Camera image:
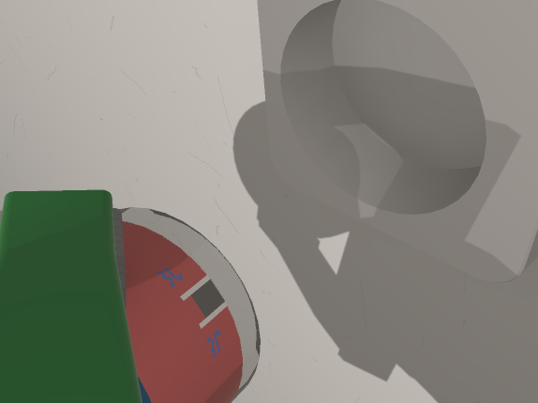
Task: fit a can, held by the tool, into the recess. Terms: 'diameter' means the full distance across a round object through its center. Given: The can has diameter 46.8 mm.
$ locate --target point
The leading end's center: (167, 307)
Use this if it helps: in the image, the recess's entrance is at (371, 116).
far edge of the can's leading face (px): (120, 344)
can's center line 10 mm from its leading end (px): (138, 330)
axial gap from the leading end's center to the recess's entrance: 65 mm

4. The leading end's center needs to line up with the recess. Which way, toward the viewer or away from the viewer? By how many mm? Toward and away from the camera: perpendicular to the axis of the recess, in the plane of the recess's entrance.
toward, 6 mm

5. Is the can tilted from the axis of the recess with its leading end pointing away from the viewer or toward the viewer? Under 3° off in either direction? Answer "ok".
away

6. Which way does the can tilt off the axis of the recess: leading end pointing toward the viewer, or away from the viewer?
away

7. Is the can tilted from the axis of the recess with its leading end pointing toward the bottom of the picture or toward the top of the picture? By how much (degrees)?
down, 2°

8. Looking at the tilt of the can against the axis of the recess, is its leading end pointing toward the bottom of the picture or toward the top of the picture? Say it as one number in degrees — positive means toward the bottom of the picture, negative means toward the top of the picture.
2
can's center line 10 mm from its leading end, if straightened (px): (132, 337)
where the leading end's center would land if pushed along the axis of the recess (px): (366, 137)
